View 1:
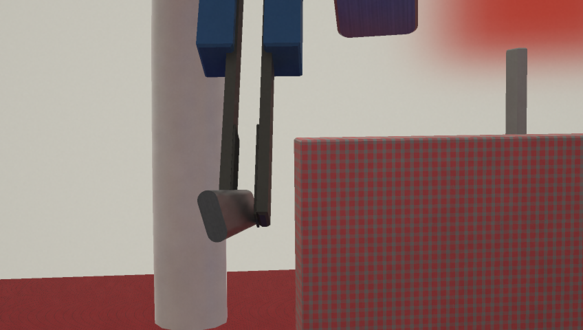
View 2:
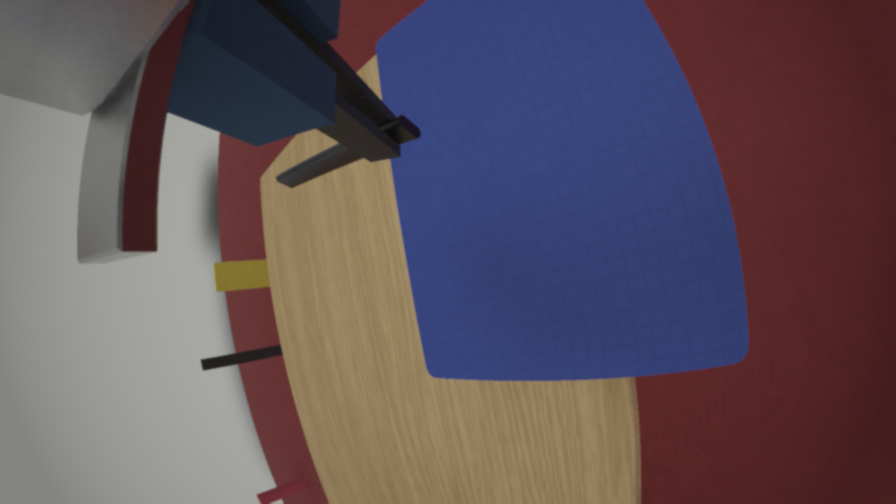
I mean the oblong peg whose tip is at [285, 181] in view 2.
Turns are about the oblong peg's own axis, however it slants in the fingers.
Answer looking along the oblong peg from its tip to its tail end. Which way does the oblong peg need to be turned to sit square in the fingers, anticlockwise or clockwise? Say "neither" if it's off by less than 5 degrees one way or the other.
Clockwise
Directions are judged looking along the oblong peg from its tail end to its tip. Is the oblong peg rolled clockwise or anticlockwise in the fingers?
Clockwise
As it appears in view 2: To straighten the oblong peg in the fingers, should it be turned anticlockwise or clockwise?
Anticlockwise
